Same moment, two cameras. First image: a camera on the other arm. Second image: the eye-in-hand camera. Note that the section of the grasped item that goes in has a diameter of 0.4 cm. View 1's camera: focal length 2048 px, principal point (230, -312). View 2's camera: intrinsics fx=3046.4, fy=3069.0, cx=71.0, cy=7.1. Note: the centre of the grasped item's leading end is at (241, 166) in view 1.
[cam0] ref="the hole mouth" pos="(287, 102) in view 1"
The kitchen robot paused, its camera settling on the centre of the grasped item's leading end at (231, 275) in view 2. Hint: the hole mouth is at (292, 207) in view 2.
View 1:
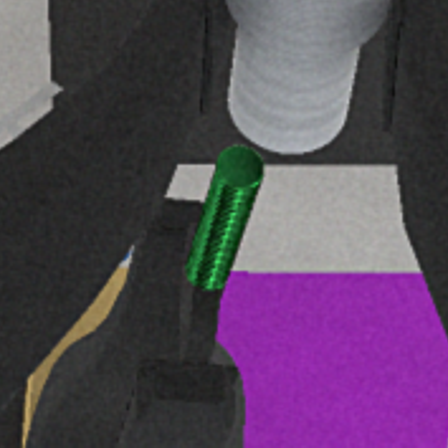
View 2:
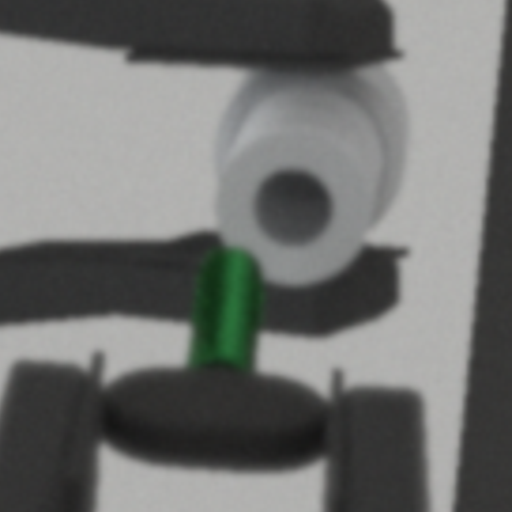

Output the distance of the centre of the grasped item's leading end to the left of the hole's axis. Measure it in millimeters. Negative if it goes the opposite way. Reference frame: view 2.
3.3

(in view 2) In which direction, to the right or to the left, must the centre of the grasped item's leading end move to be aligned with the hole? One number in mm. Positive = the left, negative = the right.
-3.3
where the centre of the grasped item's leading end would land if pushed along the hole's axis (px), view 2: (238, 256)

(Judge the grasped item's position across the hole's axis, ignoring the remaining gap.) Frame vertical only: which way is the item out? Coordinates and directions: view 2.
Toward the bottom
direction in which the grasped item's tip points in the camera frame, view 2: [0.09, -0.25, 0.96]
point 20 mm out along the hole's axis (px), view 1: (265, 238)

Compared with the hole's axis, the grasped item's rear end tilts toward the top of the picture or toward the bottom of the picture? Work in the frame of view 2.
down

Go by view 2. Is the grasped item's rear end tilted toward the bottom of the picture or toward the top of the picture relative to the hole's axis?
down
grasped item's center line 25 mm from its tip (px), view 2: (212, 441)
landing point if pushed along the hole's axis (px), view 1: (246, 133)
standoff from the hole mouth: 4.6 mm

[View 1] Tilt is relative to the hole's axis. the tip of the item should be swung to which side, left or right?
left

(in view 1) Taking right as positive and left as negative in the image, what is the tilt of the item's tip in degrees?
5°

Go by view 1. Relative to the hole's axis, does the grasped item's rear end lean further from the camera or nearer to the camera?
further

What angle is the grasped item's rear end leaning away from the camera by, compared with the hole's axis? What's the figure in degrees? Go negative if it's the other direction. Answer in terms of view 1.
3
